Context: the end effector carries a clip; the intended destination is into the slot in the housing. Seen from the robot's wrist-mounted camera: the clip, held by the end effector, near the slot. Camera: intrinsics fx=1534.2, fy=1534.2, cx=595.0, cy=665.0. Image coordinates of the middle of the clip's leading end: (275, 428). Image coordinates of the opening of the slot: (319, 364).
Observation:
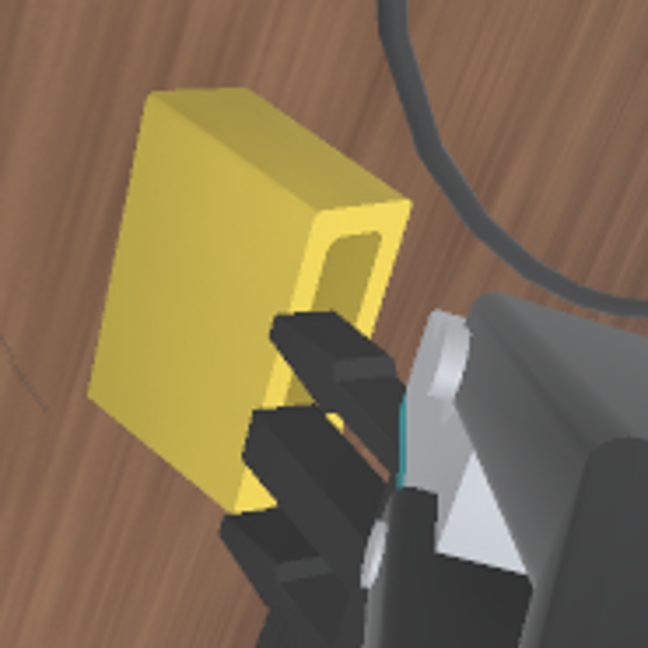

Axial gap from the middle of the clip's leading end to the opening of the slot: 6 mm

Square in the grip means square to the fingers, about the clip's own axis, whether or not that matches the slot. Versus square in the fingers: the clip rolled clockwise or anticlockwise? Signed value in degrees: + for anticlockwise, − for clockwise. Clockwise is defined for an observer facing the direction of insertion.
1
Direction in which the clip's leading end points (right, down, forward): [-0.60, -0.66, 0.46]

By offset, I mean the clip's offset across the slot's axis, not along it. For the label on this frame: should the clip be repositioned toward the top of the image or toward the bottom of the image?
Top

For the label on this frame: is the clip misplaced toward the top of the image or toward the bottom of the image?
Bottom

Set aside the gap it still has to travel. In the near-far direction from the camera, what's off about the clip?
It's too near the camera.

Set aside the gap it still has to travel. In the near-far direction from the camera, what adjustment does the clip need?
Move it farther from the camera.

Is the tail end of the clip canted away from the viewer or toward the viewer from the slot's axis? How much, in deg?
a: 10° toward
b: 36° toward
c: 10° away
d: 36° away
a

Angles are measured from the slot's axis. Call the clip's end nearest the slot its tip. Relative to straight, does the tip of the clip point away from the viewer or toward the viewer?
away
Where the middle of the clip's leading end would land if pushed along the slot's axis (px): (232, 394)
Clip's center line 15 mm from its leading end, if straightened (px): (381, 511)
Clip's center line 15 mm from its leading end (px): (354, 519)
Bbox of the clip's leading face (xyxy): [217, 310, 338, 537]
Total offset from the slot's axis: 12 mm
